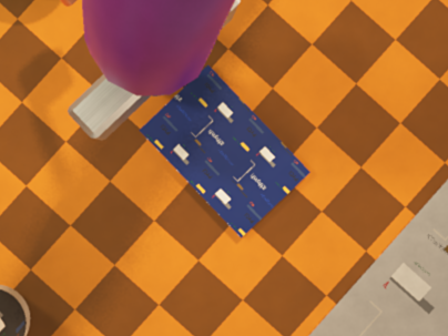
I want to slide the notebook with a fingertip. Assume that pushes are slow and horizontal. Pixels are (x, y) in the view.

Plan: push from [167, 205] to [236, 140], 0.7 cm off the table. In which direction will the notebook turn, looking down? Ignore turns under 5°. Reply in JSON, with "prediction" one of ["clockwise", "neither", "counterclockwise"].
{"prediction": "neither"}
